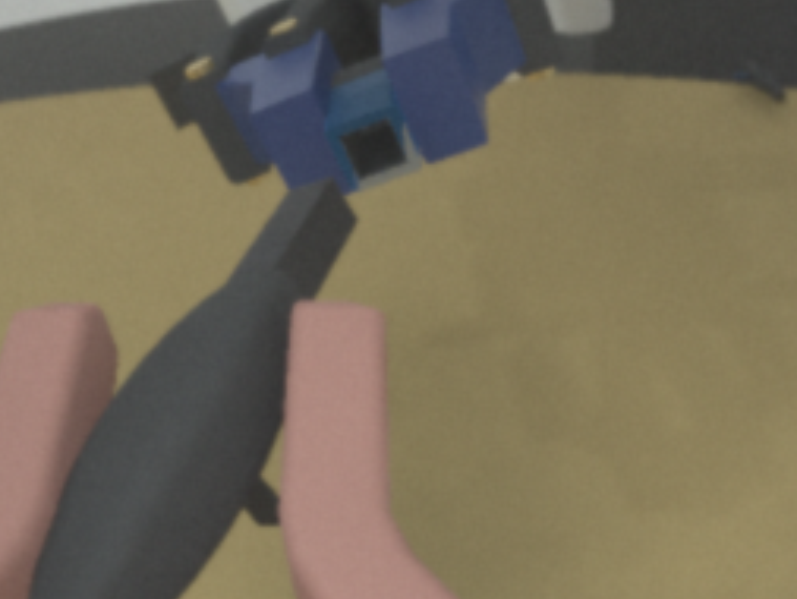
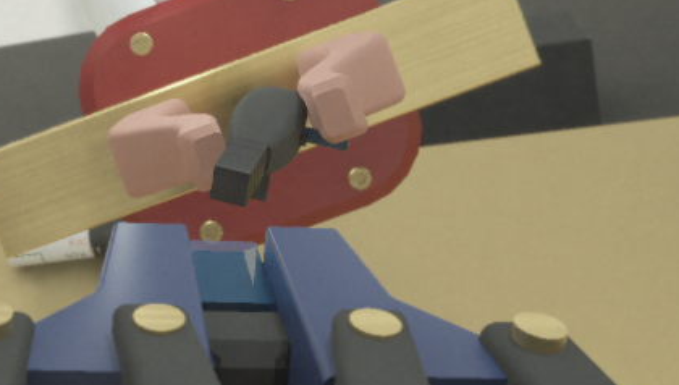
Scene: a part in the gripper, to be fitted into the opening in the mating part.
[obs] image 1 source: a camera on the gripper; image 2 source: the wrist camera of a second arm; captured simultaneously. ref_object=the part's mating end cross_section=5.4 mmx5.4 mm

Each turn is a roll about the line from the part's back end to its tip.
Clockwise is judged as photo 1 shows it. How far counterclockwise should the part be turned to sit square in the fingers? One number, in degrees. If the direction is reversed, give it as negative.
-30
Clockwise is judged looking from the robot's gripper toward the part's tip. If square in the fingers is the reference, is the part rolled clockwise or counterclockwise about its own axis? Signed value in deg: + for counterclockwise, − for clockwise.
30
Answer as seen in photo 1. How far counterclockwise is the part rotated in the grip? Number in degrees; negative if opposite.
30
